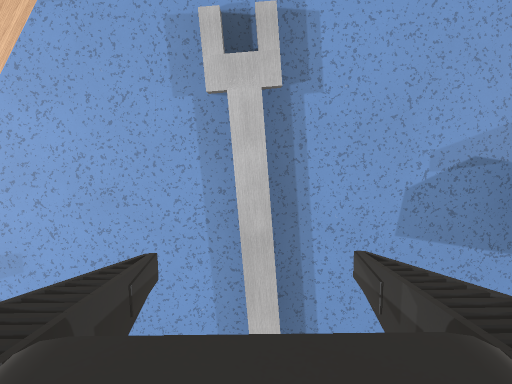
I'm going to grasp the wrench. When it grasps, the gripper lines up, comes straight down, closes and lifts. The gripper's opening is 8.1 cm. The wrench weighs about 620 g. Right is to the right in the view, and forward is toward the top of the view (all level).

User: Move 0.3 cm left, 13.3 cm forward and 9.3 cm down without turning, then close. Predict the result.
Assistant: It swings in the fingers, since they grip too far from its center of mass.

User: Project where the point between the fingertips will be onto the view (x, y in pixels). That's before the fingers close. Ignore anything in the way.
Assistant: (250, 3)

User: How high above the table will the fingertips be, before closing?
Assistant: 0.8 cm

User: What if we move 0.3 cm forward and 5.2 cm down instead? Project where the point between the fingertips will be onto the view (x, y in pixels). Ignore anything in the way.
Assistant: (255, 226)

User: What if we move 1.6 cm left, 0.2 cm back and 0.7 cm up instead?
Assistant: (216, 276)

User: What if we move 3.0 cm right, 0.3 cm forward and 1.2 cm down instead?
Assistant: (322, 248)

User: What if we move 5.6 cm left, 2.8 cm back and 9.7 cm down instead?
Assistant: (173, 255)
